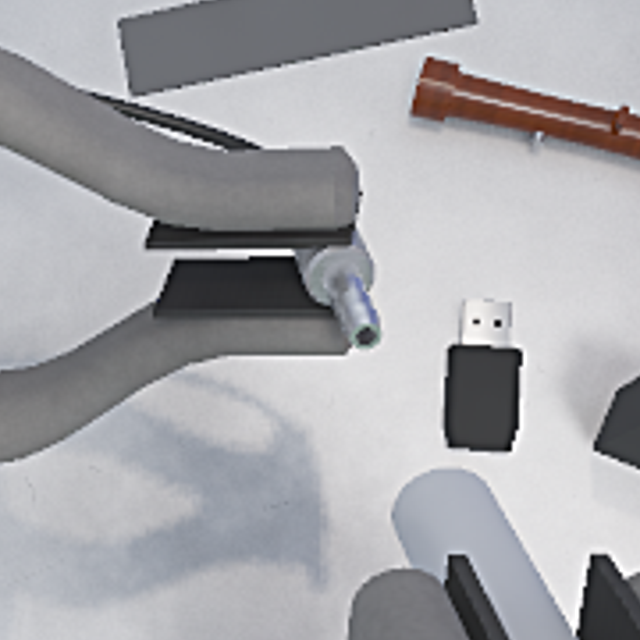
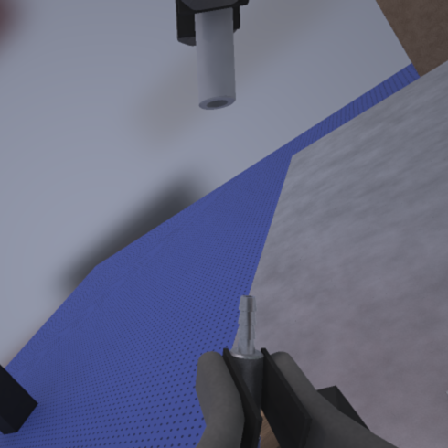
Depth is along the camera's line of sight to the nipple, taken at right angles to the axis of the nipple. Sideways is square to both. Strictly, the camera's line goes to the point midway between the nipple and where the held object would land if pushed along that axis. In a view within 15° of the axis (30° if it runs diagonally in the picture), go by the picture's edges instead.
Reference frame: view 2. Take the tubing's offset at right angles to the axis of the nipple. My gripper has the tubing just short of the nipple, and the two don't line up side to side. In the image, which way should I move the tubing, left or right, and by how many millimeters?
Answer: Right, 10 mm
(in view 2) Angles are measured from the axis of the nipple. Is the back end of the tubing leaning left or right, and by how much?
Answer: Left, 4°
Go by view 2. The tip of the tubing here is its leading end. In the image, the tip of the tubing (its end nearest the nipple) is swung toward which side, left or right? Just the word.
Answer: right
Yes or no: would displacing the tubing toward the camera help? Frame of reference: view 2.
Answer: No
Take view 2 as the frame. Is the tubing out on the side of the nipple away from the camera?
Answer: No
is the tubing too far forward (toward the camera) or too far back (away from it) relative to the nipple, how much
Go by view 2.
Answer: too far forward, 7 mm
